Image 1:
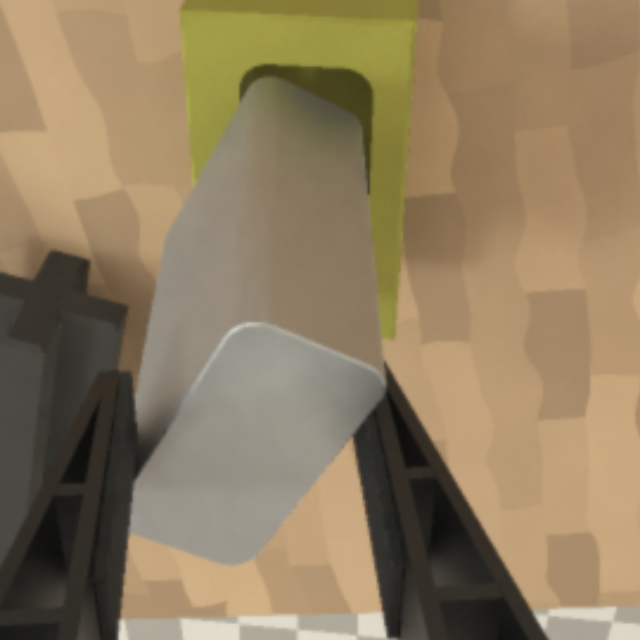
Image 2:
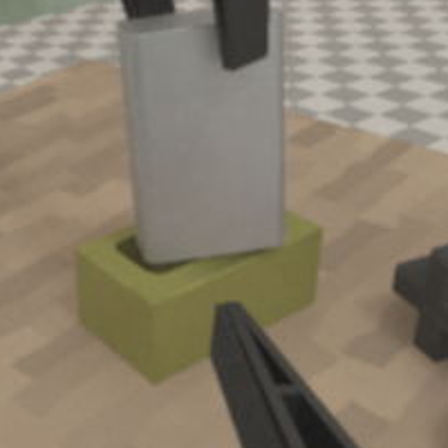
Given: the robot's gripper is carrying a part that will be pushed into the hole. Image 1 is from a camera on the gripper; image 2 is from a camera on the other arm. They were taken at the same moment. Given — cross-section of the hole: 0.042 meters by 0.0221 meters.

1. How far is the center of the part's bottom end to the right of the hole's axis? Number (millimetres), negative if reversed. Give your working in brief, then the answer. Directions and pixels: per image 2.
Leading end at [209, 240], hole at [188, 237]
Gap along the axis ≈ 2.1 mm
Pushed straight in, it lands at [209, 246]
Its miss has a component of 21.4 px to the right
Scale that way ≈ 3.47 px/mm
Offset = 21.4 / 3.47 = 6.2 mm
So: 6.2
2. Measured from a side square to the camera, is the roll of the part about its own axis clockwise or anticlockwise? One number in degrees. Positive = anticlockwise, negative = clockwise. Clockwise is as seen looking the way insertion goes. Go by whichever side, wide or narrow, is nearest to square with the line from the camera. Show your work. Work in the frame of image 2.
Across its leading end, its midline runs from [139, 250] to [278, 230]
Square to the camera, that would run from [139, 244] to [281, 236]
So it's rolled about 12° anticlockwise
So: 12
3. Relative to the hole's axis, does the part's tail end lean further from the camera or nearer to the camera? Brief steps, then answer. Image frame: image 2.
Leading end at [209, 240]
50 mm back along its center line: [200, 68]
If it were straight, that would be at [214, 73]
The difference has a component of 6.0 px further from the camera
At about 1.33 px/mm, that's 6.0 / 1.33 = 4.5 mm
Its tail end leans asin(4.5 / 50) = 5° that way, so its leading end points nearer to the camera
So: Further
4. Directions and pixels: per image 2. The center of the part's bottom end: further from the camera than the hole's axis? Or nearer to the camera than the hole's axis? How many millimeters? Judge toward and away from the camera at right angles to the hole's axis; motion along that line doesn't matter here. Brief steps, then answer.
Image 2: leading end at [209, 240], hole at [188, 237]
Image 1: leading end at [259, 189], hole at [305, 178]
Let g be the gap along the axis, d the offset away from image 2's camera, and s the offset to the right in image 2
s ≈ 6.2 mm
In image 2 it looks -0.8 mm out along the axis: 0.86 g + 0.51 d - 0.01 s = -0.8
In image 1 it looks -7.4 mm across the axis (right is positive): 0.86 d - 0.51 s = -7.4
Solving: g = 2.1 mm, d = -4.9 mm
So: Nearer, 4.9 mm
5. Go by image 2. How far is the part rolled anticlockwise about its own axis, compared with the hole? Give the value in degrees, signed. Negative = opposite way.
-28
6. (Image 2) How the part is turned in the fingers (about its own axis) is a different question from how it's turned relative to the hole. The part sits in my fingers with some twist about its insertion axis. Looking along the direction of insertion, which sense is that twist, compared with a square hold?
Clockwise
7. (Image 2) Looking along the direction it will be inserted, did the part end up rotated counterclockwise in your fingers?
No
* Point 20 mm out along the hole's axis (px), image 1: [291, 243]
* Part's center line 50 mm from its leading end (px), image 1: [247, 385]
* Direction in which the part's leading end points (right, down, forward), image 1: [0.00, -0.60, 0.80]
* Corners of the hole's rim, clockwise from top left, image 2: [108, 245], [216, 201], [266, 229], [155, 278]
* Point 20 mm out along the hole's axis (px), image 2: [189, 176]
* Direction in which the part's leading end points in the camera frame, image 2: [0.12, 0.90, 0.43]
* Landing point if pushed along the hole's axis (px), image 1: [261, 182]
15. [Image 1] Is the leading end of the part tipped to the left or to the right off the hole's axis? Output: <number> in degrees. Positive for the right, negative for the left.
-7
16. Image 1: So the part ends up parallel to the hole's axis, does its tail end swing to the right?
No
